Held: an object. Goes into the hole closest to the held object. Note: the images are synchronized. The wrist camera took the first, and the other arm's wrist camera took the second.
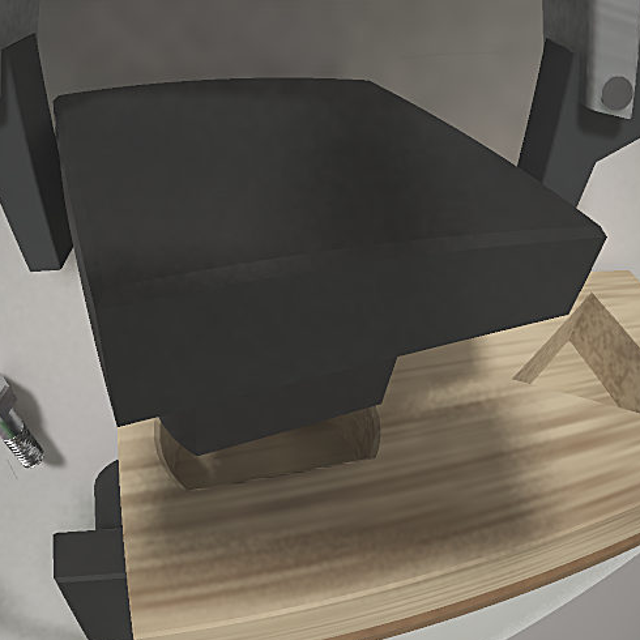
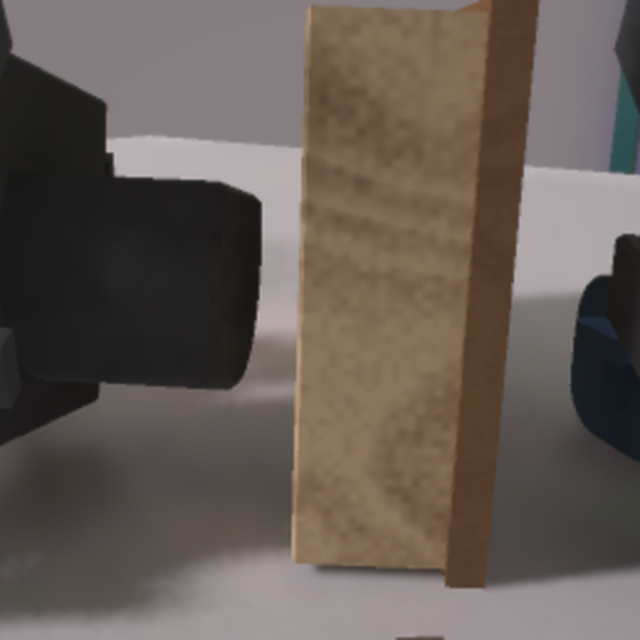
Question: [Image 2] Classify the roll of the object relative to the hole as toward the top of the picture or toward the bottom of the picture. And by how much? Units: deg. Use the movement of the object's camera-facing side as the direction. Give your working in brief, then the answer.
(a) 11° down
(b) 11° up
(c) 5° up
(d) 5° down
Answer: Across its leading end, its midline runs from (239, 355) to (247, 168)
Matched to the hole, that would run from (242, 352) to (244, 169)
So it's rolled about 11° toward the top of the picture
Final answer: b
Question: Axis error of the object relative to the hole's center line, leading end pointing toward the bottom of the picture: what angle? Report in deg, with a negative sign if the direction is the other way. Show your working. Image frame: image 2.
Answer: Leading end at (243, 263)
30 mm back along its center line: (60, 253)
If it were straight, that would be at (55, 256)
The difference has a component of 2.7 px toward the top of the picture
At about 6.24 px/mm, that's 2.7 / 6.24 = 0.4 mm
Its tail end leans asin(0.4 / 30) = 1° that way, so its leading end points toward the bottom of the picture
Final answer: +1
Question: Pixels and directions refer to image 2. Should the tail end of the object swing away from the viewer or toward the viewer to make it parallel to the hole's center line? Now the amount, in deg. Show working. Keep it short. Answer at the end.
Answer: Leading end at (243, 263)
30 mm back along its center line: (60, 253)
If it were straight, that would be at (55, 256)
The difference has a component of 3.8 px away from the viewer
At about 1.75 px/mm, that's 3.8 / 1.75 = 2.2 mm
Its tail end leans asin(2.2 / 30) = 4° that way, so its leading end points toward the viewer
Final answer: Toward, 4°
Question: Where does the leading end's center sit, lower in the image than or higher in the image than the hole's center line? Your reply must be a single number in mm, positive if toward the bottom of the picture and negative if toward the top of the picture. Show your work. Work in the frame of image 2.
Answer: Leading end at (243, 263), hole at (305, 264)
Gap along the axis ≈ 9.8 mm
Pushed straight in, it lands at (305, 265)
Its miss has a component of 0.6 px toward the bottom of the picture
Scale that way ≈ 6.28 px/mm
Offset = 0.6 / 6.28 = 0.1 mm
Final answer: +0.1
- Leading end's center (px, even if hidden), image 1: (267, 384)
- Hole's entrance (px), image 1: (267, 420)
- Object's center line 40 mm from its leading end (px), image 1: (292, 172)
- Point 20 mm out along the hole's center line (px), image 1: (267, 342)
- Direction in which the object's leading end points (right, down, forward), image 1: [-0.12, 0.68, 0.72]
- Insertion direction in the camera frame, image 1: [-0.04, 0.67, 0.74]
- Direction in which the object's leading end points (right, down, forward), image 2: [1.00, 0.06, -0.07]
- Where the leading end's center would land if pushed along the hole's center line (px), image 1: (267, 419)
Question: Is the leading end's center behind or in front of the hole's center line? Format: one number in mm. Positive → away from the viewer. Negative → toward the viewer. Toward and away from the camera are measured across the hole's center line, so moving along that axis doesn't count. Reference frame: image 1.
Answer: +0.1
